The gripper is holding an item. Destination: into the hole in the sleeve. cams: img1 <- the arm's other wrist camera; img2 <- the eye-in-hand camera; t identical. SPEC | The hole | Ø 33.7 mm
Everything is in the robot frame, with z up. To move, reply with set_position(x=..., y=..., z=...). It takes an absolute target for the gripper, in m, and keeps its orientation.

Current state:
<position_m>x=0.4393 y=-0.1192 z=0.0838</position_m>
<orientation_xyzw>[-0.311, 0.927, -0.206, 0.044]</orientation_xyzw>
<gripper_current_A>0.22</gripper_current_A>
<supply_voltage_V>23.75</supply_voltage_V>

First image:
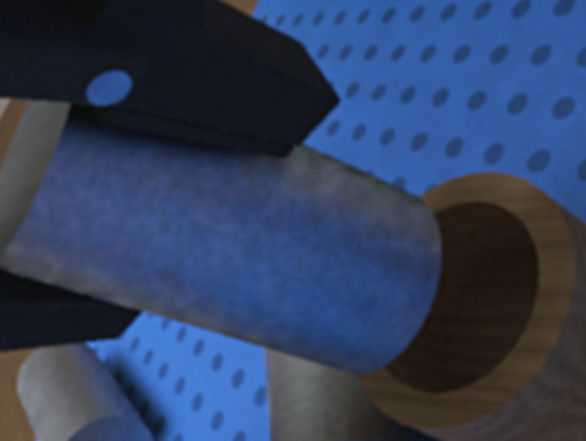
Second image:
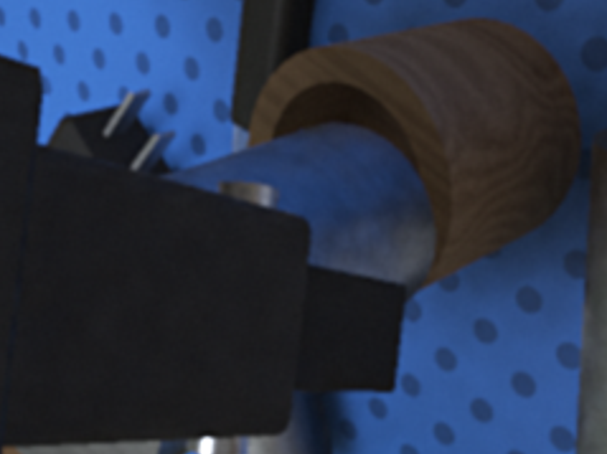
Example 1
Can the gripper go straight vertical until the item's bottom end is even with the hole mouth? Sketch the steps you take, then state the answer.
Now at x=0.4393 y=-0.1192 z=0.0838
Move by x=0.0000 y=0.0000 z=-0.0090
x: 0.4393 + 0.0000 = 0.4393
y: -0.1192 + 0.0000 = -0.1192
z: 0.0838 - 0.0090 = 0.0748
Final answer: set_position(x=0.4393, y=-0.1192, z=0.0748)
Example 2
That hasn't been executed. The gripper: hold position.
set_position(x=0.4393, y=-0.1192, z=0.0838)
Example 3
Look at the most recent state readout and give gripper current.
0.22 A
